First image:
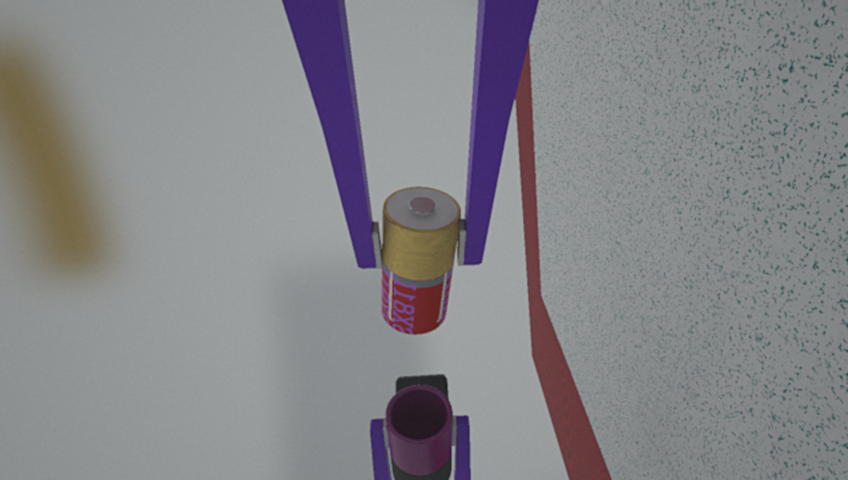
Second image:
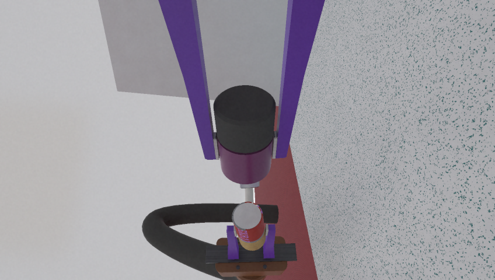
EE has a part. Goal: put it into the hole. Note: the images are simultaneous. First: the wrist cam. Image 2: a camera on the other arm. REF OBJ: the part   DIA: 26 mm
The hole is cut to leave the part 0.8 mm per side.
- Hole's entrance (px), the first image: (419, 412)
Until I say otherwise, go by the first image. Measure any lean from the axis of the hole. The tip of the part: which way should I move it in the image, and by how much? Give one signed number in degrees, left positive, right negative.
-5.2°
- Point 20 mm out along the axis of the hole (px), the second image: (246, 181)
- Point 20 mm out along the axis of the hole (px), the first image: (417, 386)
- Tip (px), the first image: (414, 309)
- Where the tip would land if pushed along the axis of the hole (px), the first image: (419, 411)
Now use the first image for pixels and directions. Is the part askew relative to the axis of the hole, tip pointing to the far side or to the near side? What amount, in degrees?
3.9° to the far side
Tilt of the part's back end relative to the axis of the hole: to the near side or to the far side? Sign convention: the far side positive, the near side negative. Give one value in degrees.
-3.9
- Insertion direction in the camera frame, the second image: [-0.01, -0.68, -0.73]
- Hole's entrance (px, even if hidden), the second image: (245, 164)
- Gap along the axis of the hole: 68.3 mm
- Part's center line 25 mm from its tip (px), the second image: (250, 227)
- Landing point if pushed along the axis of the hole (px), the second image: (246, 164)
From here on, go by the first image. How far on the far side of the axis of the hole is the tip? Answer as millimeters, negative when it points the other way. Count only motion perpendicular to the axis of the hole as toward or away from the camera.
0.5
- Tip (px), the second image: (247, 215)
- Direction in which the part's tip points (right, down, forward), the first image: [-0.07, 0.76, 0.65]
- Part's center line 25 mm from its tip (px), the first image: (417, 263)
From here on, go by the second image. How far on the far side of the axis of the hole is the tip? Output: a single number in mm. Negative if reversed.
-0.5
